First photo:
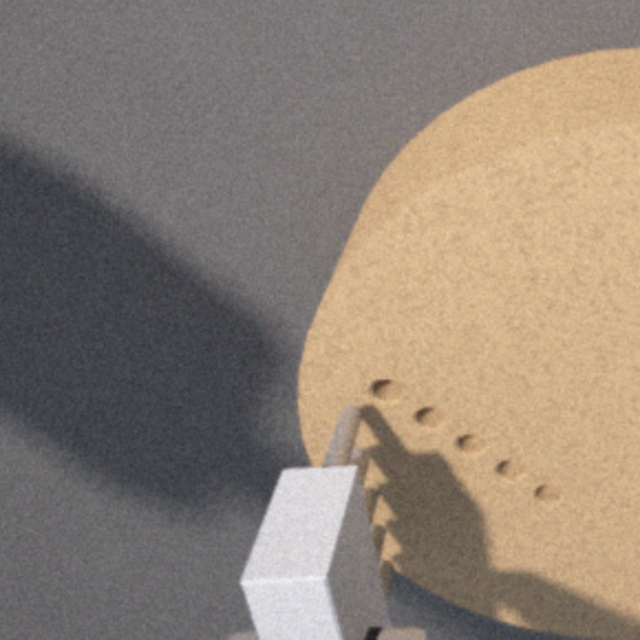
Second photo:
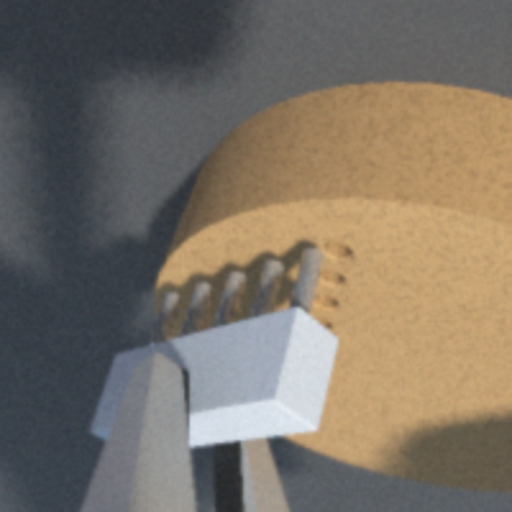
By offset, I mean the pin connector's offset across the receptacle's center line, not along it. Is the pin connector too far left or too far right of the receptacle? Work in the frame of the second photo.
left
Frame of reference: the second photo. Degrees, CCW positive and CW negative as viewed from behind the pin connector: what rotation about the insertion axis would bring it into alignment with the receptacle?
44°
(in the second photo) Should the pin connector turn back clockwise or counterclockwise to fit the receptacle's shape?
counterclockwise
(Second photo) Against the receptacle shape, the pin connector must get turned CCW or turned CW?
CCW
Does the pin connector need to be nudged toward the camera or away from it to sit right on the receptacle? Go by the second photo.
Away from it
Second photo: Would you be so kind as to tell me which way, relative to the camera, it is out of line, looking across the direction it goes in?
Toward the camera
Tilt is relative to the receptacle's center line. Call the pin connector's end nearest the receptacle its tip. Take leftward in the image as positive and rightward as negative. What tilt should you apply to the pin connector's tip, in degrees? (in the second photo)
-2°
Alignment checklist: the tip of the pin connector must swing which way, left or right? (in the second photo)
right
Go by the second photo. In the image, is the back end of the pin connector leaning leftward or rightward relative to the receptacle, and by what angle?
Rightward, 2°
